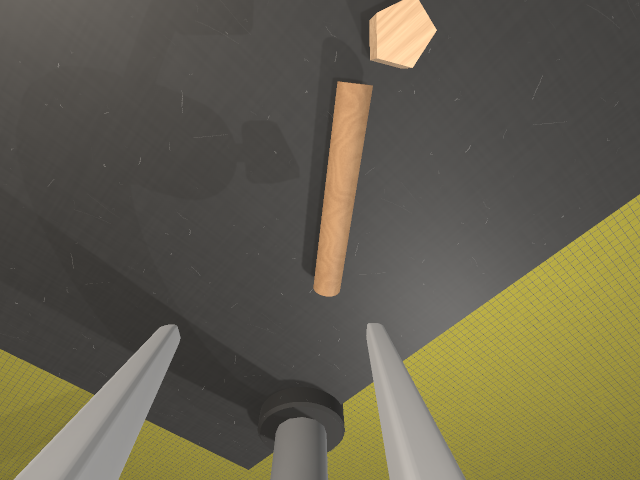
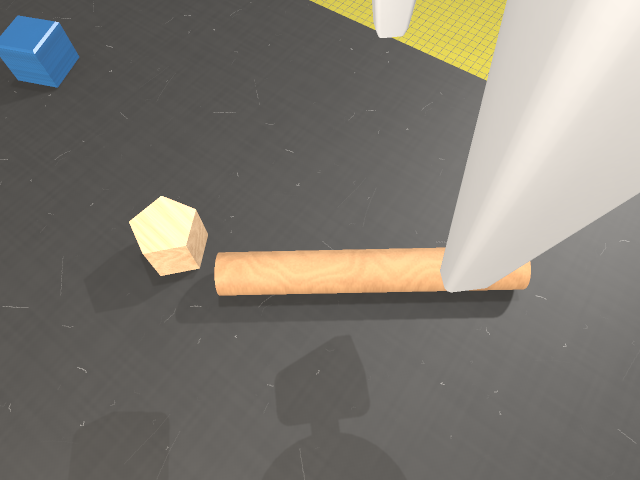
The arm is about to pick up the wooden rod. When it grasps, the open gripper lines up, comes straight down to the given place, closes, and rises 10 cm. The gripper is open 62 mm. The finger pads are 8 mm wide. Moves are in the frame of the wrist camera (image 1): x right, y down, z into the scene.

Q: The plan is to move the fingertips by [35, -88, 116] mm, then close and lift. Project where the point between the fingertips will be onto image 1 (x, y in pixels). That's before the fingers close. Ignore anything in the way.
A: [348, 155]

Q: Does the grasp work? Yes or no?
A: Yes
